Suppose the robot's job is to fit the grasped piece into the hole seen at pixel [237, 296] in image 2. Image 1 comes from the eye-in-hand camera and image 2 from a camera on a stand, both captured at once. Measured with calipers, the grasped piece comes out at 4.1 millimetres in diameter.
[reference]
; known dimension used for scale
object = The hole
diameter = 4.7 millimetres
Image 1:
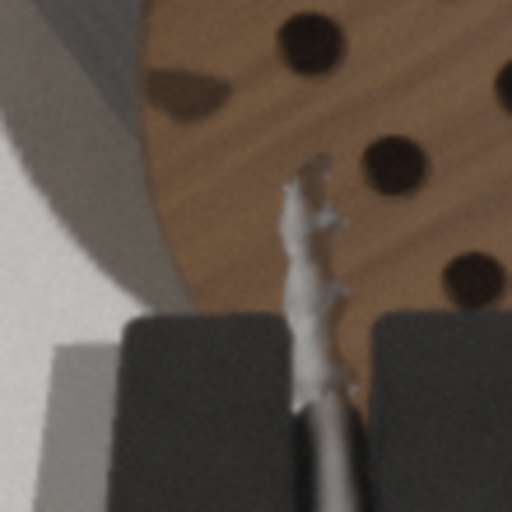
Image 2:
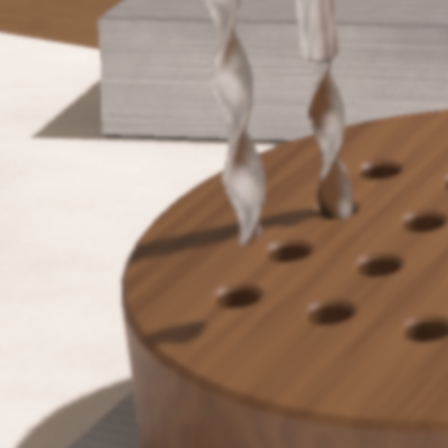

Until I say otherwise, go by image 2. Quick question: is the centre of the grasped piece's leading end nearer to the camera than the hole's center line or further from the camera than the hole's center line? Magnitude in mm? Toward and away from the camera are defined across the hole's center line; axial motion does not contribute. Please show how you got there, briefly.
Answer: Image 2: leading end at x=251, y=236, hole at x=237, y=296
Image 1: leading end at x=310, y=173, hole at x=308, y=46
Let g be the gap along the axis, d the offset away from image 2's camera, and s the offset to the right in image 2
s ≈ 2.1 mm
In image 2 it looks 5.7 mm out along the axis: 0.89 g + 0.46 d = 5.7
In image 1 it looks 8.3 mm out along the axis: 0.39 g - 0.82 d + 0.42 s = 8.3
Solving: g = 8.9 mm, d = -4.8 mm
So: 4.8 mm nearer
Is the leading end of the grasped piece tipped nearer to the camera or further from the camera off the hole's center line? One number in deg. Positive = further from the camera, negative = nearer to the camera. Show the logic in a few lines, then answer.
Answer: If it were straight, the grasped piece would be seen about 64° from end-on
It's seen about 66° from end-on
Its back end leans 66 - 64 = 2° further from the camera, so its leading end points nearer to the camera
So: -2
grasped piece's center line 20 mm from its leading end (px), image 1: x=320, y=312
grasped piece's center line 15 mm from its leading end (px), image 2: x=233, y=96
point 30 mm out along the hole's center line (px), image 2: x=204, y=24
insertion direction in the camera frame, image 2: [0.09, 0.93, 0.36]
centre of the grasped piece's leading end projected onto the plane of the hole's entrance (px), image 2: x=260, y=315
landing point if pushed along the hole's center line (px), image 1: x=307, y=118
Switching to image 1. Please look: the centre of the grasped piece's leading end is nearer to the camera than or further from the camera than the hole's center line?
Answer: further
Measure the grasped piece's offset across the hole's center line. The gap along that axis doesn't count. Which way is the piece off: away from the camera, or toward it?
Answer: away
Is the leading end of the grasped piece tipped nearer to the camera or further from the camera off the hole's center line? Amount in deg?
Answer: 1° further
